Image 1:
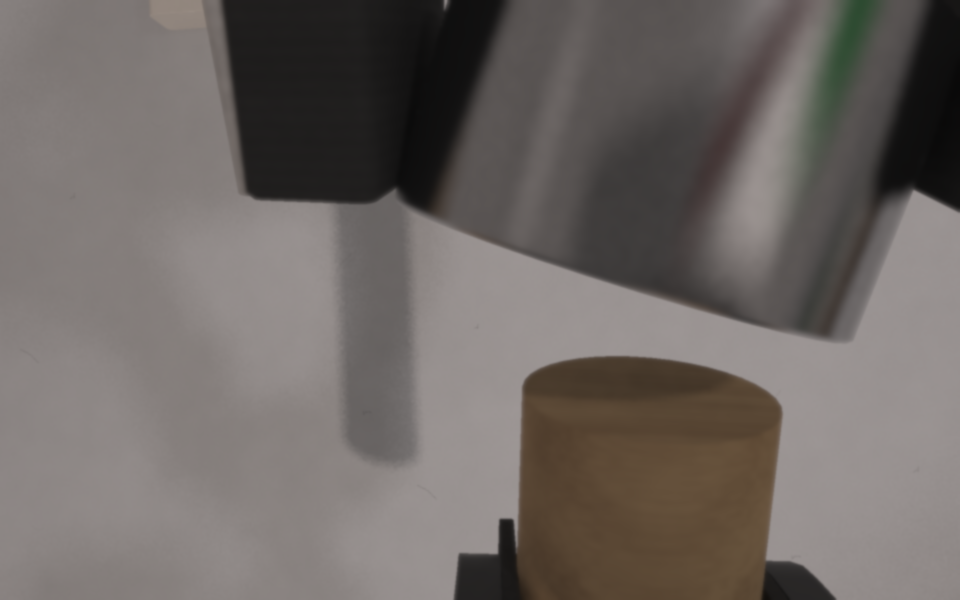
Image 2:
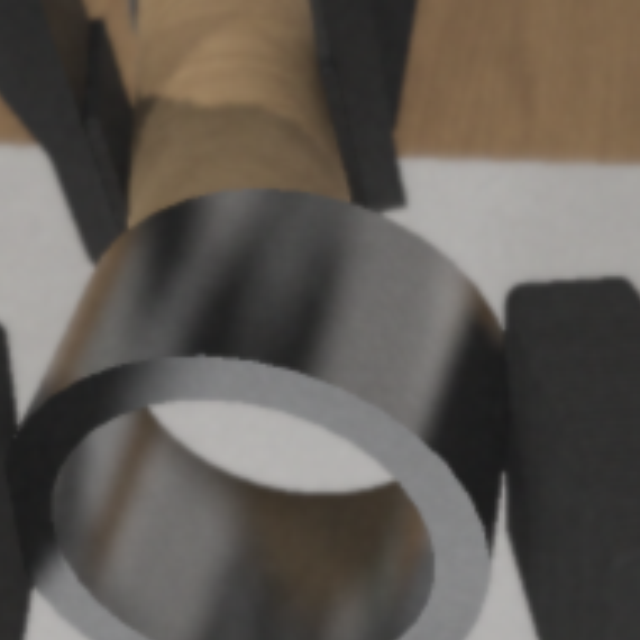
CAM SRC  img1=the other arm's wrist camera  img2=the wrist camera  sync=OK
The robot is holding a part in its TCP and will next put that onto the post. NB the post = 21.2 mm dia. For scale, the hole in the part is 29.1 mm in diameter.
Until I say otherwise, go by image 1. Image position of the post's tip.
(647, 392)
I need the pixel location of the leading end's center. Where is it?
(611, 263)
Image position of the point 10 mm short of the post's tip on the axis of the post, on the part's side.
(655, 276)
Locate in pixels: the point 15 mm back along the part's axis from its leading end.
(671, 82)
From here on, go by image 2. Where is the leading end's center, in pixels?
(294, 368)
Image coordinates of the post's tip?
(246, 297)
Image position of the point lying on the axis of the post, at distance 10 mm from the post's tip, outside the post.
(250, 364)
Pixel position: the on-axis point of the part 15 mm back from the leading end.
(255, 496)
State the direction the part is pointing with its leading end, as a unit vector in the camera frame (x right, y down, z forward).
[0.16, -0.59, 0.79]
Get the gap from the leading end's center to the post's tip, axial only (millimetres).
11 mm
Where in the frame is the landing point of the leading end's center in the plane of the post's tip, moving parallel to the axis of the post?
(286, 295)
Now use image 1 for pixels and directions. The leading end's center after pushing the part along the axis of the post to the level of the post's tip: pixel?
(604, 388)
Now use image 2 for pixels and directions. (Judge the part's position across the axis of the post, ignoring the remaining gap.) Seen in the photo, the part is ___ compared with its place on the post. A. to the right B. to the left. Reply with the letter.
A
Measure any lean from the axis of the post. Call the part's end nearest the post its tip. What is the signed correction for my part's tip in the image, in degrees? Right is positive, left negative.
-15.0°
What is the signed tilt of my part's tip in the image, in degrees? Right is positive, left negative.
15.0°
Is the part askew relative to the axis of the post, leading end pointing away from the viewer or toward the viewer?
toward
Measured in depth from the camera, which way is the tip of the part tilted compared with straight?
Toward the camera
